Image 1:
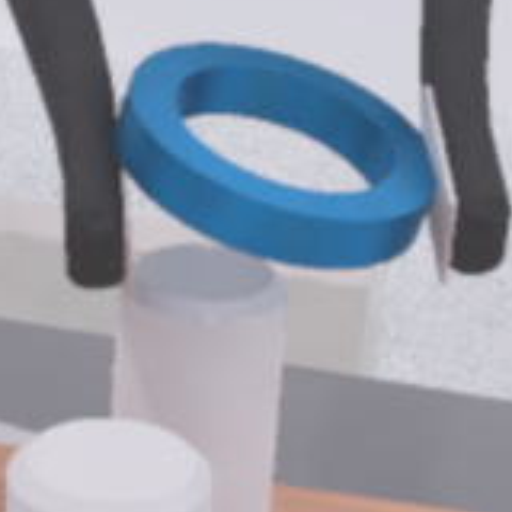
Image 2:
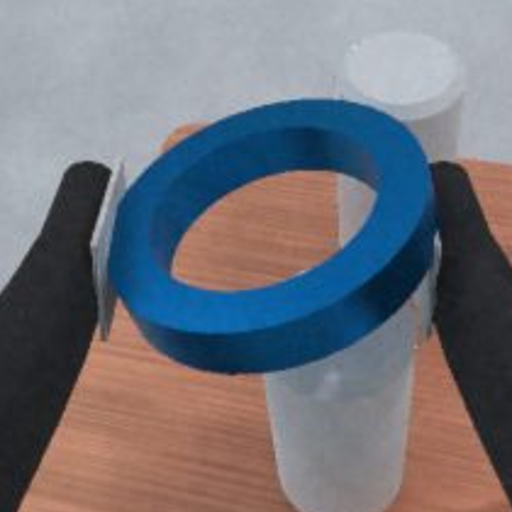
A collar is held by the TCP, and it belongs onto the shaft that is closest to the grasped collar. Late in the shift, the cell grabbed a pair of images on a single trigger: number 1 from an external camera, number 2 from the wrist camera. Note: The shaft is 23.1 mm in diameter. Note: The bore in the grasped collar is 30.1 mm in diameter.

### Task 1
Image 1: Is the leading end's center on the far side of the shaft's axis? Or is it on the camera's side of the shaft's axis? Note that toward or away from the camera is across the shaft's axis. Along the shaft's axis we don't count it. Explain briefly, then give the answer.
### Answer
Image 1: leading end at [268, 176], shaft at [204, 271]
Image 2: leading end at [278, 245], shaft at [336, 321]
Let g be the gap along the axis, d the offset away from image 1's camera, and s the offset to the right in image 1
s ≈ 7.6 mm
In image 1 it looks 13.0 mm out along the axis: 0.91 g + 0.4 d - 0.01 s = 13.0
In image 2 it looks 10.1 mm out along the axis: 0.53 g - 0.84 d + 0.07 s = 10.1
Solving: g = 15.2 mm, d = -1.8 mm
Answer: Camera's side
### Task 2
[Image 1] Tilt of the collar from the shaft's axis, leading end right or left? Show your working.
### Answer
Leading end at [268, 176]
10 mm back along its center line: [291, 113]
If it were straight, that would be at [274, 105]
The difference has a component of 17.7 px right
At about 7.69 px/mm, that's 17.7 / 7.69 = 2.3 mm
Its back end leans asin(2.3 / 10) = 13° that way, so its leading end points left
Answer: Left
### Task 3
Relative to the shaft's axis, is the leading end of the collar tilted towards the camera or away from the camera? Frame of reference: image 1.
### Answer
Away
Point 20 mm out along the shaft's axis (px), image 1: [214, 133]
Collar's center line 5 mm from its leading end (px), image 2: [267, 218]
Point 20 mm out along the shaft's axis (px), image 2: [334, 236]
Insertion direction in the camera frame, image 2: [0.07, 0.61, 0.79]
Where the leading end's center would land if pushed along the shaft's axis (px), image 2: [285, 308]
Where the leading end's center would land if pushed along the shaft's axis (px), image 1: [259, 280]
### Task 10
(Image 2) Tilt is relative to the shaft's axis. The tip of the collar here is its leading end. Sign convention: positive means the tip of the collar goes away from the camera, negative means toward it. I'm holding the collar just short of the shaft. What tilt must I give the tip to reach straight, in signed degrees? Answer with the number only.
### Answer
10
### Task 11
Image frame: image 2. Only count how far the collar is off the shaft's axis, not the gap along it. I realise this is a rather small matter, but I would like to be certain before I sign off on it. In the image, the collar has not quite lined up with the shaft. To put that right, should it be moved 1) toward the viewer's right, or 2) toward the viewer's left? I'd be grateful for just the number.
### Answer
1
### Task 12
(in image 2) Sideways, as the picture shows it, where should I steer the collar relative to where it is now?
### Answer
Further right
